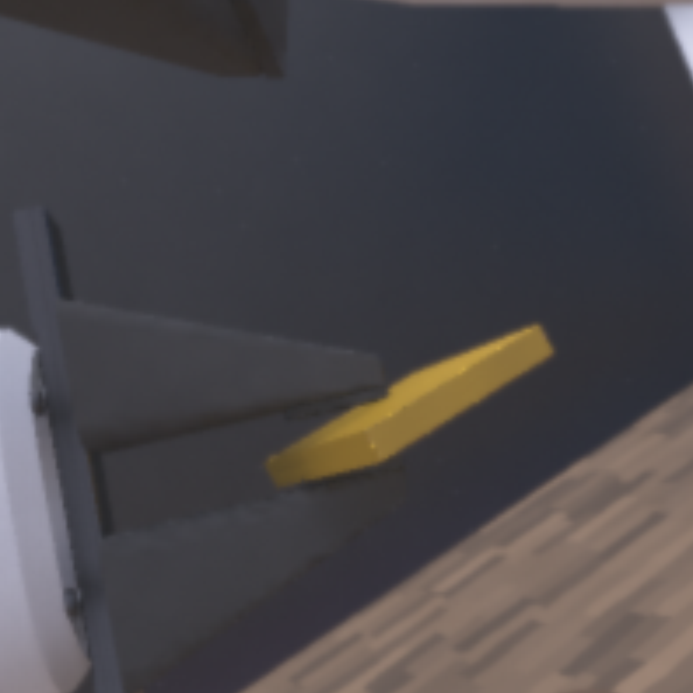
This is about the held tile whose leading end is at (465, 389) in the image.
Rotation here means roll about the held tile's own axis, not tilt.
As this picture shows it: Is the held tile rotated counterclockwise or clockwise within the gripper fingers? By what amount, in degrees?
17 degrees counterclockwise

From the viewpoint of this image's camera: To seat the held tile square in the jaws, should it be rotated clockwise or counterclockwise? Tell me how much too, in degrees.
17 degrees clockwise

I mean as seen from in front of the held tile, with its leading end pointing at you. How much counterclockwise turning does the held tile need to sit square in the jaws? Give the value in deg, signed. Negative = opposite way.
-17

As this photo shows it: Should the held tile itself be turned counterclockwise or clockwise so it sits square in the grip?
clockwise
